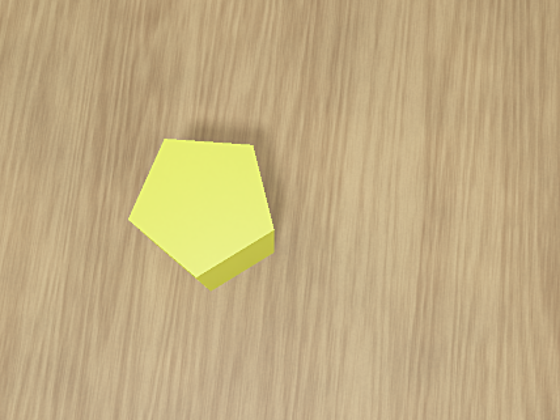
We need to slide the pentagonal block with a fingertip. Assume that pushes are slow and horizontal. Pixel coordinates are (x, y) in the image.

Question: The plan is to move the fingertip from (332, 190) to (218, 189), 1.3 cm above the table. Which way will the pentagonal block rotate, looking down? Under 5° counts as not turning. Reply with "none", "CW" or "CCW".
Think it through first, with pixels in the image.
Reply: In the image, it goes mostly left.
The center of mass is at (210, 216). Projected to the push's height, it's at (213, 222).
The push's line passes above the center of mass.
Pushing left, above the center of mass, turns it counterclockwise.
Answer: CCW
